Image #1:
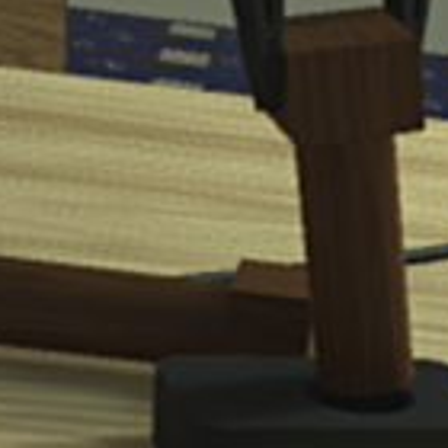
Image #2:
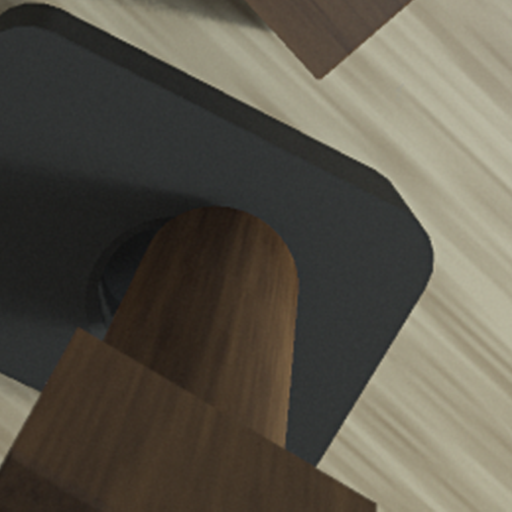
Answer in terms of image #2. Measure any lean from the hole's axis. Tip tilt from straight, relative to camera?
5° away from the camera.
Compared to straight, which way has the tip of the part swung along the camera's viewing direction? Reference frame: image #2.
Away from the camera
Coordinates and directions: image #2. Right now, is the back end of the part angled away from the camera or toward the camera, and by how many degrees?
Toward the camera, 5 degrees
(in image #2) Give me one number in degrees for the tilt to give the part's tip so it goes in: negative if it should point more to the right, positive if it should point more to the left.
+10°
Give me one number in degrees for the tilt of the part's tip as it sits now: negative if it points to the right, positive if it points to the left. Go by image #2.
-10°
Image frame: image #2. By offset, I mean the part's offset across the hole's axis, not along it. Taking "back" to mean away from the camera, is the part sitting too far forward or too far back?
too far forward
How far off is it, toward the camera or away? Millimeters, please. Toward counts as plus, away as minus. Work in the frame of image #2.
+3.5 mm
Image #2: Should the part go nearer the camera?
No
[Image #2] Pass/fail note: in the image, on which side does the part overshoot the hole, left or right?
Right
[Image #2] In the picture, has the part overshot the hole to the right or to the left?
It has overshot to the right.
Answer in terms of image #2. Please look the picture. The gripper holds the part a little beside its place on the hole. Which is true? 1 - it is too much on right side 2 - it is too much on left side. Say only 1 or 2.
1
